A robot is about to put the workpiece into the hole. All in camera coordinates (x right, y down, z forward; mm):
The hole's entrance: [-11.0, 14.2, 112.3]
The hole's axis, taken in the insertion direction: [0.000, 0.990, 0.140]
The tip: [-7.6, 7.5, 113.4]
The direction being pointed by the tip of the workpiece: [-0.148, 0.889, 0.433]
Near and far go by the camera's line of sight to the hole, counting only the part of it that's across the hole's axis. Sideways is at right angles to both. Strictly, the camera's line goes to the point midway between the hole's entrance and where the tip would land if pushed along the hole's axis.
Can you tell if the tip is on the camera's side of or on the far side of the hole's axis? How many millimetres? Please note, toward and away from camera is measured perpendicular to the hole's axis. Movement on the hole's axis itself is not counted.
Far side, 2 mm
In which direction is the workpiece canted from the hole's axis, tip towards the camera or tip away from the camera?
Away
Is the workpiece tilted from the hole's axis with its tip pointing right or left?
Left
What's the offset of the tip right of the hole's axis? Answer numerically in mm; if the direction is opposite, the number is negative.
4
